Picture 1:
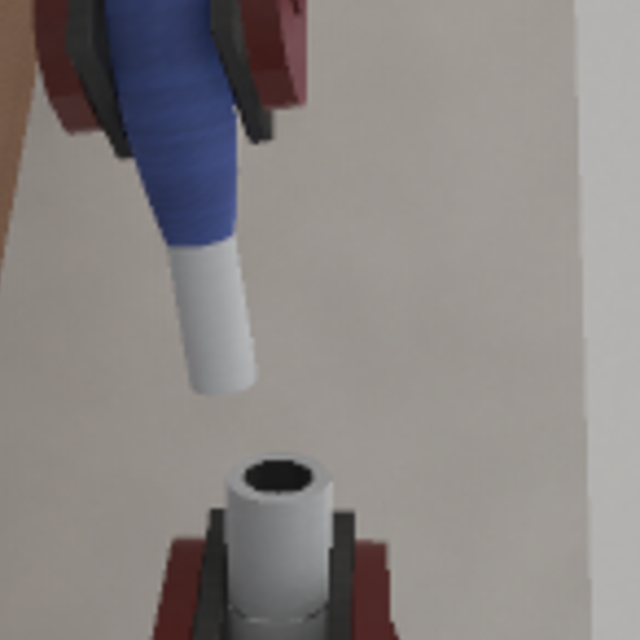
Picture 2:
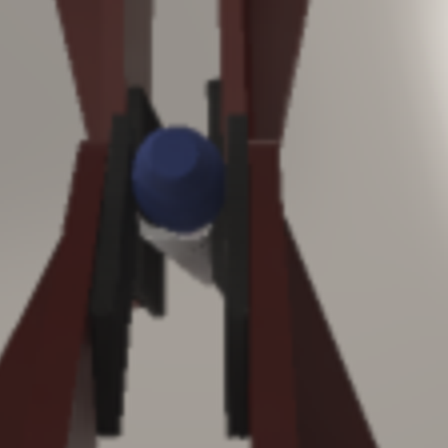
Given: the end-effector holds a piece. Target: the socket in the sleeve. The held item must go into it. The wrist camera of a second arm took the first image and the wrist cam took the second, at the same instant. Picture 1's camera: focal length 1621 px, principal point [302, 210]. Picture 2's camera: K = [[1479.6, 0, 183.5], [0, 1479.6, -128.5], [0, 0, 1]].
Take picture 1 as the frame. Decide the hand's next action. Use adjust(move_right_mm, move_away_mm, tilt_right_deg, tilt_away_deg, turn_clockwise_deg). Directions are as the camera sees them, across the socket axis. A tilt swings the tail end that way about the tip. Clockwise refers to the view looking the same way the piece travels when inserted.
adjust(4.4, -3.4, 8, -5, 0)
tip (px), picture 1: [224, 383]
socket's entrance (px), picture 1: [278, 476]
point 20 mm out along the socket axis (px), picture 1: [279, 244]
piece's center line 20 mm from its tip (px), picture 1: [184, 144]
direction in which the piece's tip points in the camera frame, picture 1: [0.14, 0.96, 0.25]
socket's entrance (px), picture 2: [161, 203]
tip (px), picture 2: [189, 216]
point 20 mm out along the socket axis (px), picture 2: [122, 166]
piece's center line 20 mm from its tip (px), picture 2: [183, 191]
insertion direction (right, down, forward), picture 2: [0.19, 0.40, 0.90]
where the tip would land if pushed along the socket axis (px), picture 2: [200, 227]
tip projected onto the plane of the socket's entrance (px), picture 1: [224, 457]
